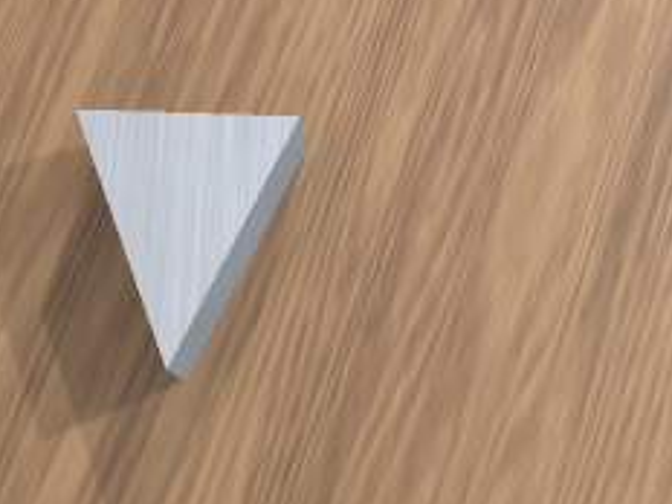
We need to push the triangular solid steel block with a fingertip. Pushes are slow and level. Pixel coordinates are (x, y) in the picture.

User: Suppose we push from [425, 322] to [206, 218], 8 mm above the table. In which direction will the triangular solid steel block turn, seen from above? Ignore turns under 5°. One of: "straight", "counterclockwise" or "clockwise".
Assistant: straight

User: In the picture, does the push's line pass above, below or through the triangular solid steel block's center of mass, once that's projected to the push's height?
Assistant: Through it

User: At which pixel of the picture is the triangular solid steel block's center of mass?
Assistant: [189, 208]

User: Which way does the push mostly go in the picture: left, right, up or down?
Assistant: left
